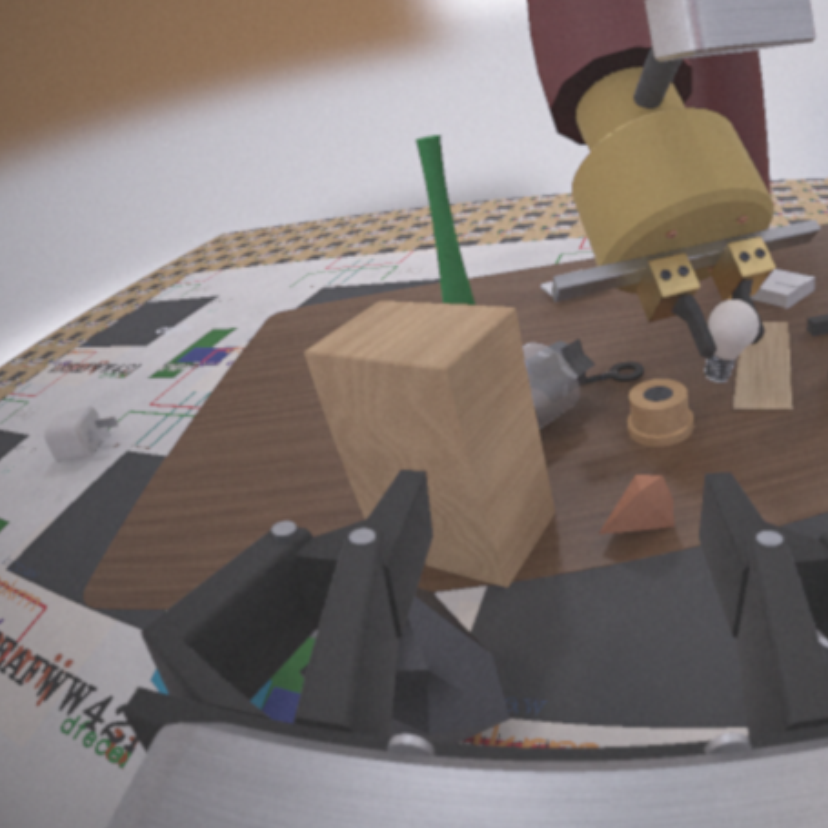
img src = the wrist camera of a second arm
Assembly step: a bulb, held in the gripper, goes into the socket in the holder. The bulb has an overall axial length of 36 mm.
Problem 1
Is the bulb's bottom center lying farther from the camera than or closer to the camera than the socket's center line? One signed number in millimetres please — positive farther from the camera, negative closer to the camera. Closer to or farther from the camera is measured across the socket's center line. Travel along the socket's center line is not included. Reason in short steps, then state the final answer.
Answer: Bottom at (715, 376), socket at (658, 393)
Gap along the axis ≈ 2.0 mm
Pushed straight in, it lands at (715, 380)
Its miss has a component of 9.9 px farther from the camera
Scale that way ≈ 1.19 px/mm
Offset = 9.9 / 1.19 = 8.3 mm
Answer: 8.3
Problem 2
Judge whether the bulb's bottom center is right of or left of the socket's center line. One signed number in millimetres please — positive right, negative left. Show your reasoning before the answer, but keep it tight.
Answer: Bottom at (715, 376), socket at (658, 393)
Gap along the axis ≈ 2.0 mm
Pushed straight in, it lands at (715, 380)
Its miss has a component of 58.1 px right
Scale that way ≈ 2.33 px/mm
Offset = 58.1 / 2.33 = 24.9 mm
Answer: 24.9
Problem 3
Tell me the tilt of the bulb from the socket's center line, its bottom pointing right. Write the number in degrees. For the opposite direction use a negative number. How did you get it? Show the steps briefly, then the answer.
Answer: Bottom at (715, 376)
30 mm back along its center line: (737, 315)
If it were straight, that would be at (712, 313)
The difference has a component of 24.5 px right
At about 2.4 px/mm, that's 24.5 / 2.4 = 10.2 mm
Its rear end leans asin(10.2 / 30) = 20° that way, so its bottom points left
Answer: -20
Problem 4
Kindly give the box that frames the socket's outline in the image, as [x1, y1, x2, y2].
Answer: [642, 385, 673, 401]
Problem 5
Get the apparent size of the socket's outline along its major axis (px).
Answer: 31
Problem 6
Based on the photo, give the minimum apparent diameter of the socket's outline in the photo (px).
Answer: 16
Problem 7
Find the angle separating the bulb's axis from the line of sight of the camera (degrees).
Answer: 64
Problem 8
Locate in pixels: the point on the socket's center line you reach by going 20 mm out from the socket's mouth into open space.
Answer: (654, 352)
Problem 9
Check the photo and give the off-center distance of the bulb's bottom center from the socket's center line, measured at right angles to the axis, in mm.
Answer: 26.3
